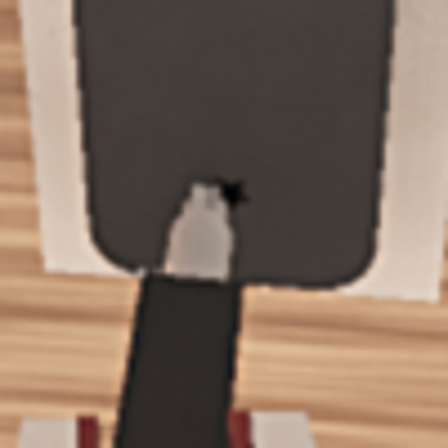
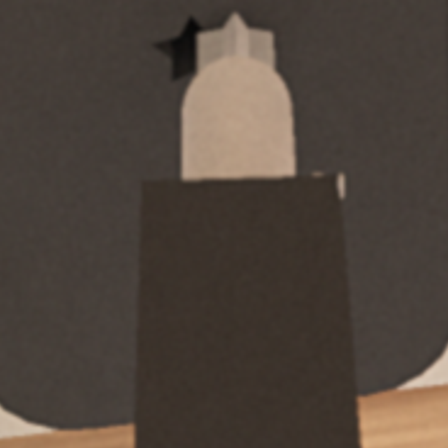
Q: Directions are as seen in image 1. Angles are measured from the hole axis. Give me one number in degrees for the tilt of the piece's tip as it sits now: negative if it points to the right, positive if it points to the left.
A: +2.2°

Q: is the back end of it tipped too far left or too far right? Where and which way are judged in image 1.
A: right

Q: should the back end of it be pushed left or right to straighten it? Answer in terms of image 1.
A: left

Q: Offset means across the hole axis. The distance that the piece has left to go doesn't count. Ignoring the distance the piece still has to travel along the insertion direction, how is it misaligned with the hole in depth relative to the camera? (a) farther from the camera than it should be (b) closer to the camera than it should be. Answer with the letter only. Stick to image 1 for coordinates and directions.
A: a

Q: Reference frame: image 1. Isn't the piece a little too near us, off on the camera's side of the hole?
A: No

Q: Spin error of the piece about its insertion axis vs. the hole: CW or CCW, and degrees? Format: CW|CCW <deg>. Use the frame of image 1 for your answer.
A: CW 3.7

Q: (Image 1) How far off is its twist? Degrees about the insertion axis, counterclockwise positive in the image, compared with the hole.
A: -3.7

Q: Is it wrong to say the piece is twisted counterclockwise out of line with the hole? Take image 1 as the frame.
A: Yes

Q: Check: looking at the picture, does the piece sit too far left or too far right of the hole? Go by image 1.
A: Too far left

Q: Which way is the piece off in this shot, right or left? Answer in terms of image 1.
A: It's off to the left.

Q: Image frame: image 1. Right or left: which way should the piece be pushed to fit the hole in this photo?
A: It should be pushed to the right.

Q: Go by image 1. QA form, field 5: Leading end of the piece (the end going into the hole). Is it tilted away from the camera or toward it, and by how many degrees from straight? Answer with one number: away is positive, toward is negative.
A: 2.0°

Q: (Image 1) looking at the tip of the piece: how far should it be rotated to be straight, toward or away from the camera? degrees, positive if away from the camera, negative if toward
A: -2.0°

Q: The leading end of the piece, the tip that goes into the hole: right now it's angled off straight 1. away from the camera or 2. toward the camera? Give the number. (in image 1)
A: 1
